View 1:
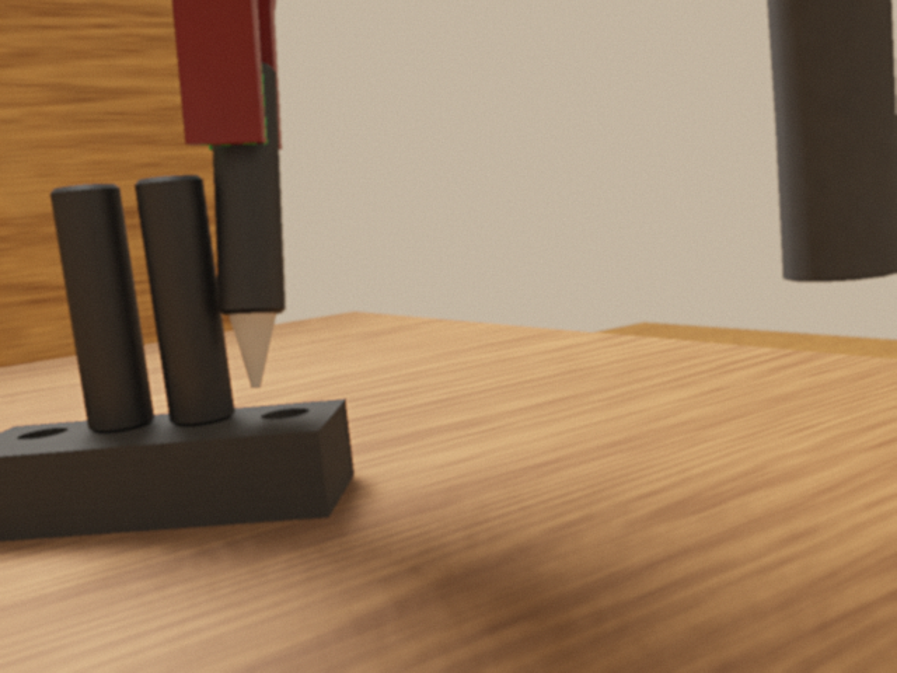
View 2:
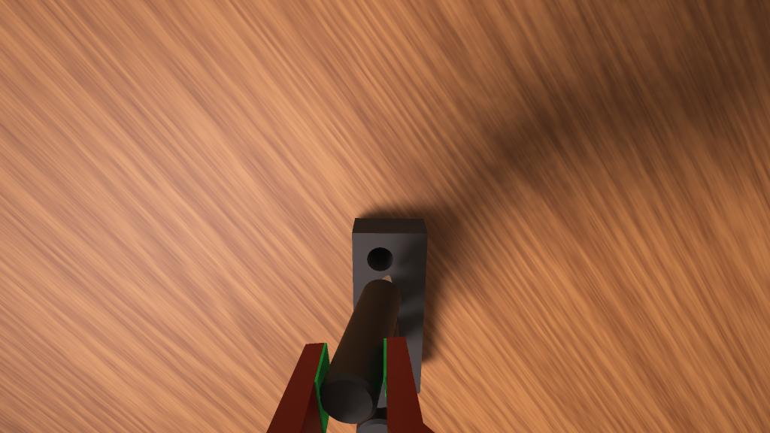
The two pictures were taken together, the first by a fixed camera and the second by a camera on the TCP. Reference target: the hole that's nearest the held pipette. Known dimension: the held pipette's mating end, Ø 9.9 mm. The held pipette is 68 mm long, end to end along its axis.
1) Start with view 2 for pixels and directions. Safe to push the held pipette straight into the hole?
No. Tilt the held pipette's rear end 9° right and 3° to the far side, pivoting on its leading end. Shift the held pipette 3 mm left and 5 mm to the near side. Then push it straight in.

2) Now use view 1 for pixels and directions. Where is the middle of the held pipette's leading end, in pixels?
(256, 388)

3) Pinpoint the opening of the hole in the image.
(285, 413)

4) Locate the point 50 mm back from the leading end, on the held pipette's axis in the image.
(246, 151)

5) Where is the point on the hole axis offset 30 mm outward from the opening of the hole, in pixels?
(267, 275)

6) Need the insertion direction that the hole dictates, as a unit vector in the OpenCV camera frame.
[0.10, 0.98, 0.16]

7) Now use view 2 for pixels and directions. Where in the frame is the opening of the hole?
(380, 259)

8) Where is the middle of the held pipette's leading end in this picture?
(388, 277)

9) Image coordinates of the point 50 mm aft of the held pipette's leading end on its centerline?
(362, 355)

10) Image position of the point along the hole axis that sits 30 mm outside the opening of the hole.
(379, 298)

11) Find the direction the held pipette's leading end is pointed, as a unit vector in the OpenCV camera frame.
[0.15, -0.28, 0.95]

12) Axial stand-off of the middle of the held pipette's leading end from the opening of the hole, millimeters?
7 mm

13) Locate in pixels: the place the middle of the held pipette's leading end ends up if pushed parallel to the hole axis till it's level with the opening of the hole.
(387, 269)

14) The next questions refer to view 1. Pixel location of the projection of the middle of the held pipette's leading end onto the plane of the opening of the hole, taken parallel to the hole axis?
(260, 418)

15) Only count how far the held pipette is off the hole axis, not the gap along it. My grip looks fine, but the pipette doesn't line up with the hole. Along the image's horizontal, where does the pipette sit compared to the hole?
To the left of it.

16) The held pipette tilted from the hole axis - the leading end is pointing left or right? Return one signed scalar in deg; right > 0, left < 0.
-5

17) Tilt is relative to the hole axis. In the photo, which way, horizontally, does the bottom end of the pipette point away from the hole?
Left
